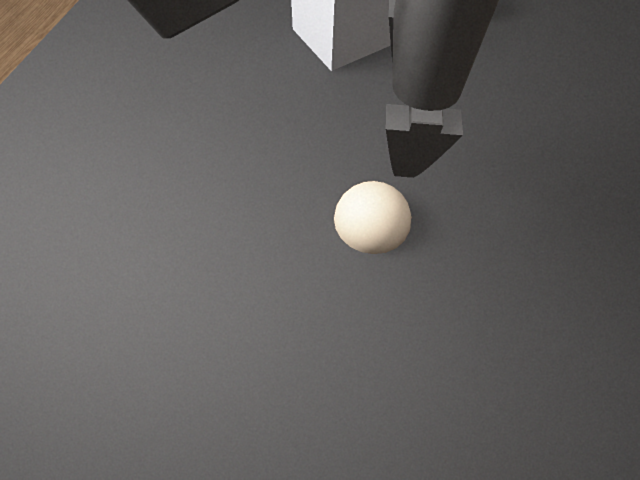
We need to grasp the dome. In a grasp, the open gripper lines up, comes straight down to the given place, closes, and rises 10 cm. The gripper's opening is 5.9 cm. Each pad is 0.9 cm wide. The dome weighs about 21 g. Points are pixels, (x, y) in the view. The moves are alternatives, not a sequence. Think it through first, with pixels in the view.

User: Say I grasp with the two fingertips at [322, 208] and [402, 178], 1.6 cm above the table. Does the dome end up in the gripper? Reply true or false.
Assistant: Way in: clear.
The fingers overlap it by 0.9 cm from their tips.
They meet a corner or a slope.
That's too steep for friction to hold.
Answer: false

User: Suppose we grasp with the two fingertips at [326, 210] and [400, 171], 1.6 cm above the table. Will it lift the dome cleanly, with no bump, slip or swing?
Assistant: Way in: clear.
The fingers overlap it by 0.8 cm from their tips.
They meet a corner or a slope.
That's too steep for friction to hold.
Answer: No
